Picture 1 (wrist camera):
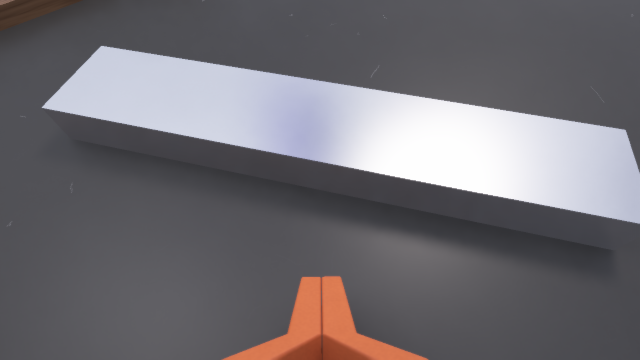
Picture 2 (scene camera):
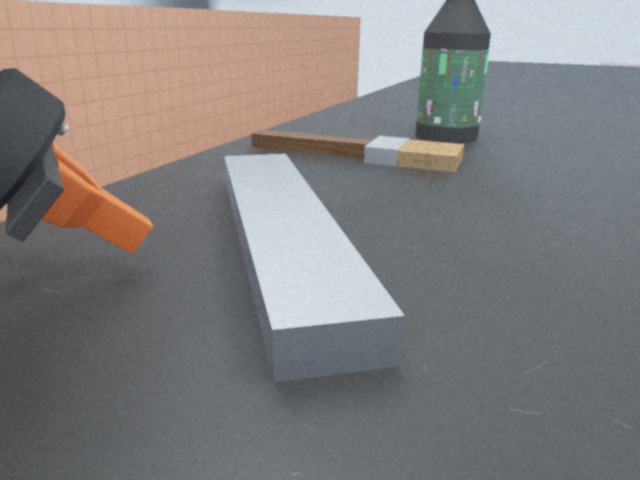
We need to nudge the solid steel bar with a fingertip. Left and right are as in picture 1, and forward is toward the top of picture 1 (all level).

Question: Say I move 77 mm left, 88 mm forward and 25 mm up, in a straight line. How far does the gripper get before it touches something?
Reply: All the way

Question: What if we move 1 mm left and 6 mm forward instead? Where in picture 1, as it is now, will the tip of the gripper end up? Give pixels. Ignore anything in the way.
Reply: (317, 278)

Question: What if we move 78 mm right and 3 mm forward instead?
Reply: (588, 288)
